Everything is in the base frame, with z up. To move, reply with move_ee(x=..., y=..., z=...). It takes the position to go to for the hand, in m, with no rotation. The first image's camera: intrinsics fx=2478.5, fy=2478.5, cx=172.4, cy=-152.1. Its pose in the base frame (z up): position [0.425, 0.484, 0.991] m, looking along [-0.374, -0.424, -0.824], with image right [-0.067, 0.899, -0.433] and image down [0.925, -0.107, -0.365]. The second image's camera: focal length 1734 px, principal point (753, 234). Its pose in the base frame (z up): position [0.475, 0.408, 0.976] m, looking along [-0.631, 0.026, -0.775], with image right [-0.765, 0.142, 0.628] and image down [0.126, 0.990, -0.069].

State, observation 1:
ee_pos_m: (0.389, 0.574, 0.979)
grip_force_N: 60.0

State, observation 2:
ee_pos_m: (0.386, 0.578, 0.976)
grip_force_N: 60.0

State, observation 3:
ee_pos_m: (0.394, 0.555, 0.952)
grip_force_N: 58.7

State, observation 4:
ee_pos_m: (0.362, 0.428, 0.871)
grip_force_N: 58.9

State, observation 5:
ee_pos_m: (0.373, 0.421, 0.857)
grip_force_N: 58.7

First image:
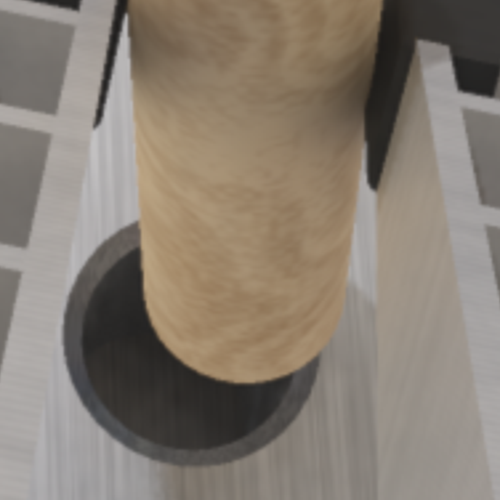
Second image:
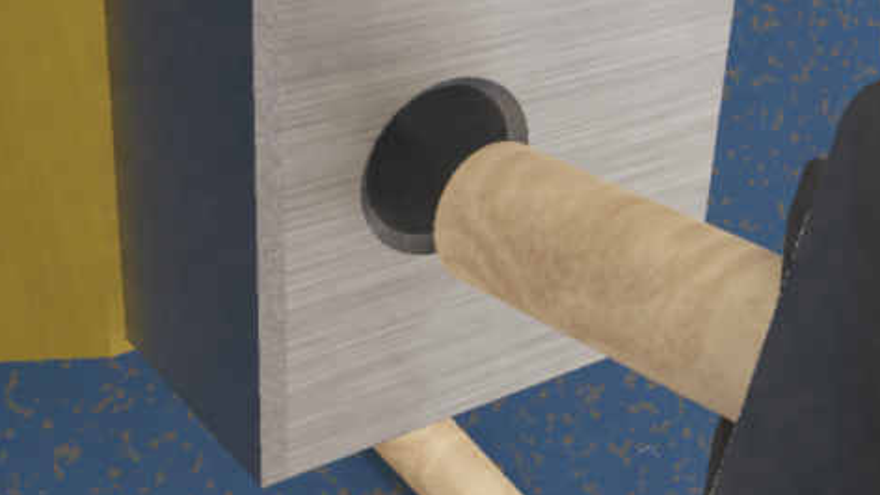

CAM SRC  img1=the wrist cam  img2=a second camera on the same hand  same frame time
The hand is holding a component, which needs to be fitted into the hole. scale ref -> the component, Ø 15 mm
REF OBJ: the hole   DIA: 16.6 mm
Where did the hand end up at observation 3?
(0.394, 0.555, 0.952)

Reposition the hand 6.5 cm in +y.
move_ee(x=0.373, y=0.486, z=0.857)

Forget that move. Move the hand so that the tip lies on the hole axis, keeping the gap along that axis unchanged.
move_ee(x=0.376, y=0.418, z=0.859)
